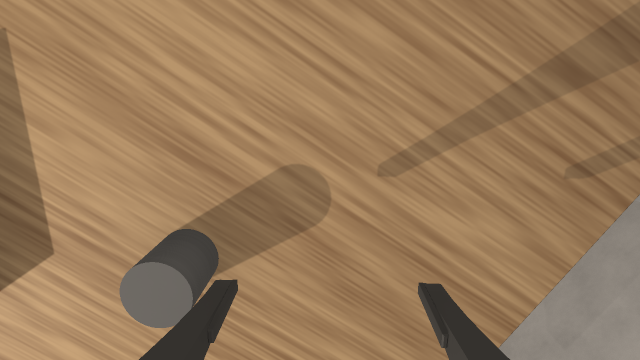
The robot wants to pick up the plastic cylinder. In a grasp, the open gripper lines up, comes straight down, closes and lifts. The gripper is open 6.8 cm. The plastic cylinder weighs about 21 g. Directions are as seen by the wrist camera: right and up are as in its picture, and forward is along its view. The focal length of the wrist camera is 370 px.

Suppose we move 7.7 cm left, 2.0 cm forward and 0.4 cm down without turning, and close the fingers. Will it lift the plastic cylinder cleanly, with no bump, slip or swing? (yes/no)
yes

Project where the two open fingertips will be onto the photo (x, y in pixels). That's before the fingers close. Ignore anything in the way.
[70, 280] and [225, 282]

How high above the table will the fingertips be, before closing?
2.3 cm

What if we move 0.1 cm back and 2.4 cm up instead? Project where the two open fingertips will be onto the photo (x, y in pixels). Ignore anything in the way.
[237, 222] and [418, 225]

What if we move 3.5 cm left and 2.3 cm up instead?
[146, 224] and [325, 227]
